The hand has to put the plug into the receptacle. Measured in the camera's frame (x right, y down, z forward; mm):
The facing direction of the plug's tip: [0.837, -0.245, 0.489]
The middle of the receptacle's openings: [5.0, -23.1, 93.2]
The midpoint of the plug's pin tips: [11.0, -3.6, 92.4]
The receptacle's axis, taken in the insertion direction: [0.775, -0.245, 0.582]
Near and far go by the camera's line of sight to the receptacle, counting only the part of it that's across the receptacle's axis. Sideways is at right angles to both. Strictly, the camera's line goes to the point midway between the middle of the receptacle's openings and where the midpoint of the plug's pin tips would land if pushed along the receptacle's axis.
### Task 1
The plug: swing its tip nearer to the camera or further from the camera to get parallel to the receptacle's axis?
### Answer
further
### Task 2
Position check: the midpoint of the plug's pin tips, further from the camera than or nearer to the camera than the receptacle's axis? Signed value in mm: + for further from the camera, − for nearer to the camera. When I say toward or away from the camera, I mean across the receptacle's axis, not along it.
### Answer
-4
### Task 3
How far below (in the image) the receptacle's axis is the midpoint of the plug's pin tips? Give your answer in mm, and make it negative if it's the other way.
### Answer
20
